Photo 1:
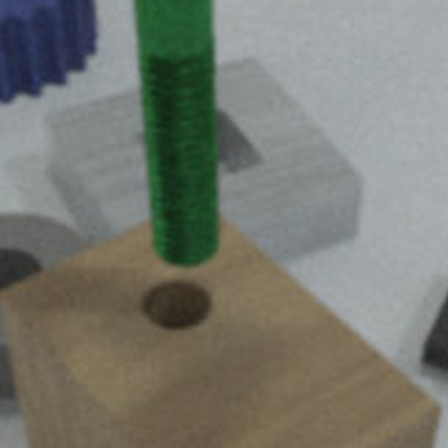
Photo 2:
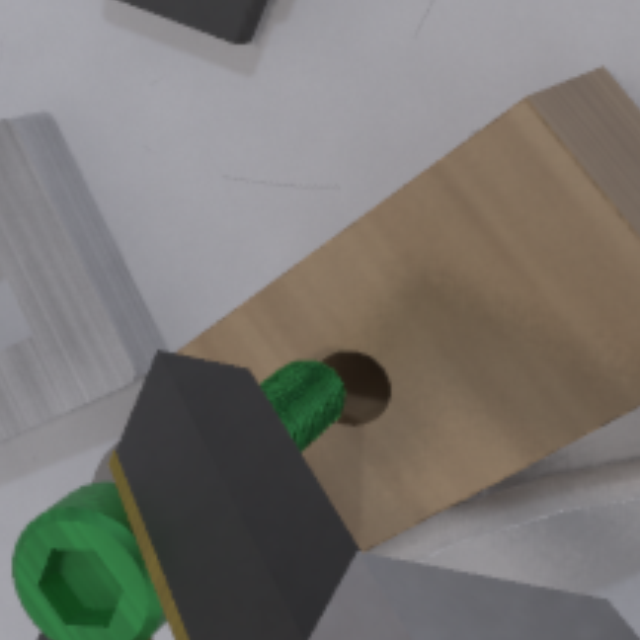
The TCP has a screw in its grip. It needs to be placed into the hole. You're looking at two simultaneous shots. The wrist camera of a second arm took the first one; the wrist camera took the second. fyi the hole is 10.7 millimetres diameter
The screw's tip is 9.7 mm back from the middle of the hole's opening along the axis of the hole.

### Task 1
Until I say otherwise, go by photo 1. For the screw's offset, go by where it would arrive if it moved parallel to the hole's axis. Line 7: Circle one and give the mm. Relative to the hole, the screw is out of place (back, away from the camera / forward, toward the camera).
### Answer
Back, away from the camera, 2.2 mm
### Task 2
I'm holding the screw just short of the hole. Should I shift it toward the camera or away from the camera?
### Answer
I should shift it toward the camera.
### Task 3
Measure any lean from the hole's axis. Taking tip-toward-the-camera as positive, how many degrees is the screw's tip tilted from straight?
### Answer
-2 degrees
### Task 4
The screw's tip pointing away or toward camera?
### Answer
away
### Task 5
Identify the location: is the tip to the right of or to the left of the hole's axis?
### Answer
Right
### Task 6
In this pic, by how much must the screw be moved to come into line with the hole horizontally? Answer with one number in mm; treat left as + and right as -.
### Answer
+1.7 mm
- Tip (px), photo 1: (186, 246)
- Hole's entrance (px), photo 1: (177, 304)
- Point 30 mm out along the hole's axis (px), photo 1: (170, 141)
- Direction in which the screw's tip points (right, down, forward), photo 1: [0.03, 0.61, 0.79]
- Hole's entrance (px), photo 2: (350, 388)
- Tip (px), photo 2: (308, 393)
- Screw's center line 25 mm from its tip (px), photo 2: (241, 450)
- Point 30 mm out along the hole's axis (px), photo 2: (268, 450)
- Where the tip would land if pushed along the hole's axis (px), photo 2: (333, 375)
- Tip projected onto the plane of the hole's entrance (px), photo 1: (188, 294)
